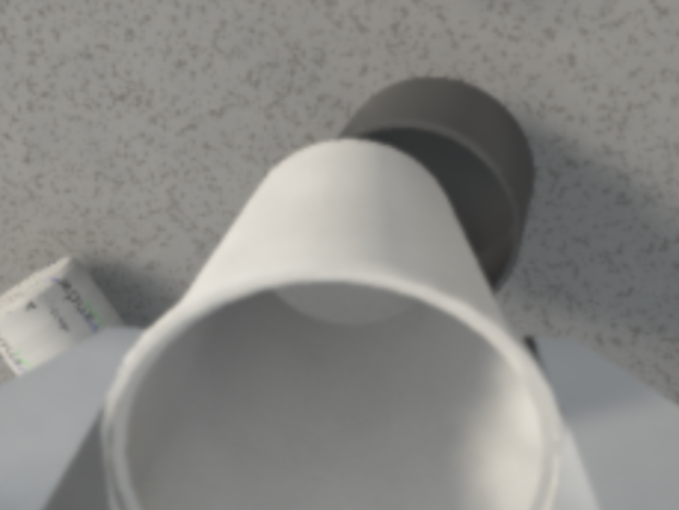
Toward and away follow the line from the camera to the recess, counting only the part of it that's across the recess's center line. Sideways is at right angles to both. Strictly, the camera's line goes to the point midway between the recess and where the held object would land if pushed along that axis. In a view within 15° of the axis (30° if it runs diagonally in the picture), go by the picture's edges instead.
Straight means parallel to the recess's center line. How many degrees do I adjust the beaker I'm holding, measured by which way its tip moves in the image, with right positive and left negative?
11°

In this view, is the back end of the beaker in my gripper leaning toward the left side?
No

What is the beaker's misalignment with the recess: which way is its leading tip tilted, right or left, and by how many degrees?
Left, 11 degrees

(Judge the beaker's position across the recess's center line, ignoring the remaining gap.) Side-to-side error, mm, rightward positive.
-8.1 mm

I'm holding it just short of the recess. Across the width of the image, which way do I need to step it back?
To the right.

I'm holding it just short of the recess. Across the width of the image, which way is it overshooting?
To the left.
